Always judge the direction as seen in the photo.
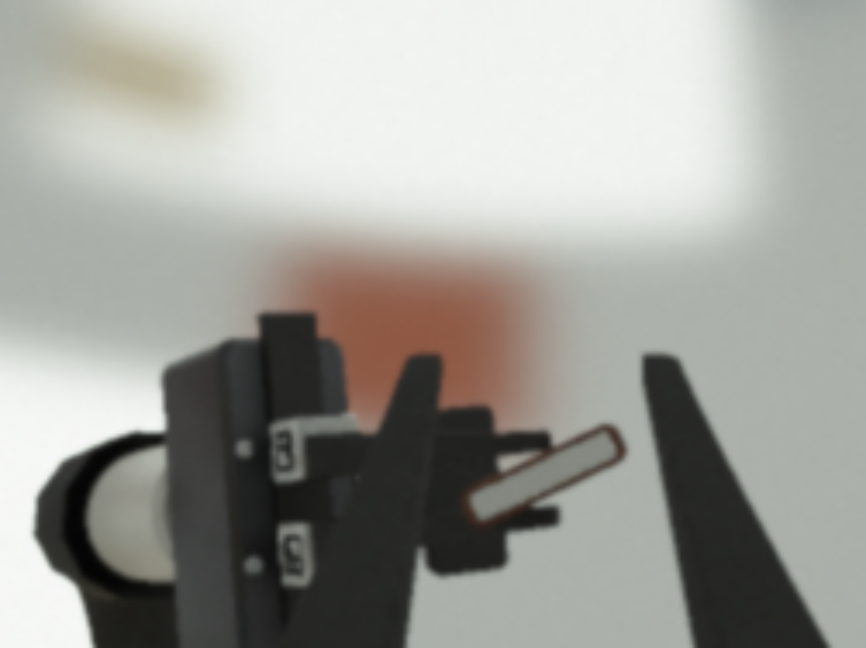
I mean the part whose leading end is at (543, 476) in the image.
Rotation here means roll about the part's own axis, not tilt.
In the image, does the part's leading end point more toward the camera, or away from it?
Toward
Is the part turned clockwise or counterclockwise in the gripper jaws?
Counterclockwise
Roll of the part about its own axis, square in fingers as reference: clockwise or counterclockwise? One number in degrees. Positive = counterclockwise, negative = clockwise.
19.5
